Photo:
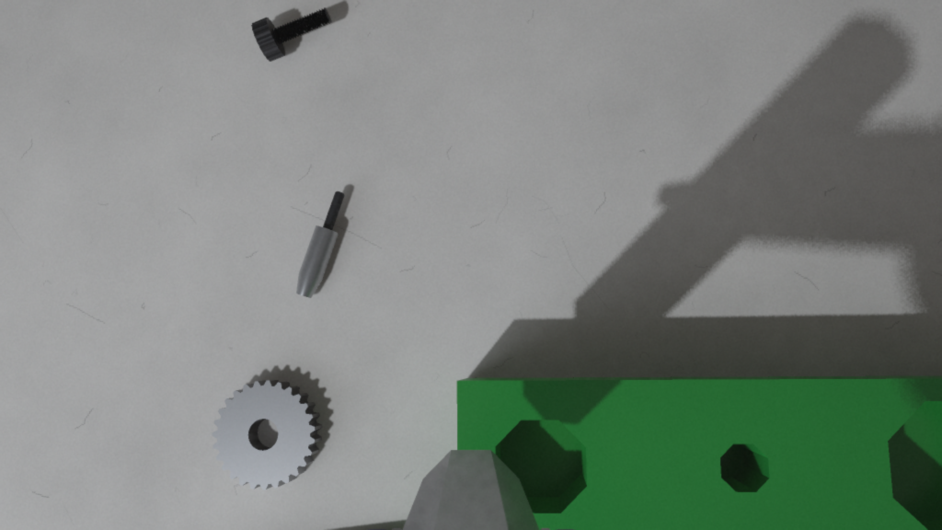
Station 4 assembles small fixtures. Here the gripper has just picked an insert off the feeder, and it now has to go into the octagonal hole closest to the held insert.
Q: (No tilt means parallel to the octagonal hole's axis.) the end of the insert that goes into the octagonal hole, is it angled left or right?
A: left
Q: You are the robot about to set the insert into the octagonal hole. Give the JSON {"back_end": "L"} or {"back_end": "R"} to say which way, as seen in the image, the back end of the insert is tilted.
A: {"back_end": "R"}
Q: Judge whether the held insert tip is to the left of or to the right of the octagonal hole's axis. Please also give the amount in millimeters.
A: Left, 16 mm
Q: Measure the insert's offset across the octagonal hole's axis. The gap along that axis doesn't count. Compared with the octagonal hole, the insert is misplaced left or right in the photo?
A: Left
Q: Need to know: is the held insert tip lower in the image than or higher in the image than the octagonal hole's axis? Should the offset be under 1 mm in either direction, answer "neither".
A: Lower
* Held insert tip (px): (471, 499)
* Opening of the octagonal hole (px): (540, 466)
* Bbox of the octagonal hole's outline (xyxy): [495, 419, 586, 513]
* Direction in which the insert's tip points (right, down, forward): [0.00, 0.14, 0.99]
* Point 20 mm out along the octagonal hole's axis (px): (540, 478)
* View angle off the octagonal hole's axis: 9°
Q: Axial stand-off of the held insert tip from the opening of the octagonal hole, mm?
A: Unclear from nearly end-on: probably 20 to 41 mm. A side view would help.
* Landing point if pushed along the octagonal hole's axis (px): (484, 472)
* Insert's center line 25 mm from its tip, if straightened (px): (457, 525)
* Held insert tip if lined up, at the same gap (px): (540, 491)
